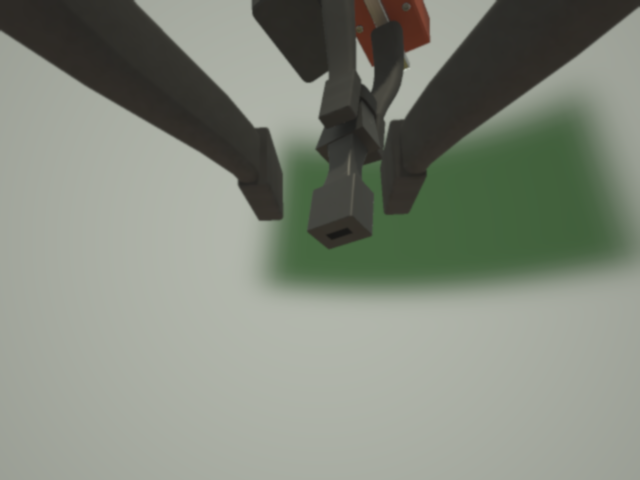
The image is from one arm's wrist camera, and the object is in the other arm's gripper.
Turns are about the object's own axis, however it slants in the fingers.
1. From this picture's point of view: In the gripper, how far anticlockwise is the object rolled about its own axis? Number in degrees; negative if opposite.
6

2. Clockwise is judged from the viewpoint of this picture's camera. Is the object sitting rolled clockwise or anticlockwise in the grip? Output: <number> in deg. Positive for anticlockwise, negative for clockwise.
6

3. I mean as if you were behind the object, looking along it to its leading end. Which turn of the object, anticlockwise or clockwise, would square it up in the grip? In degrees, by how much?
Anticlockwise, 6°
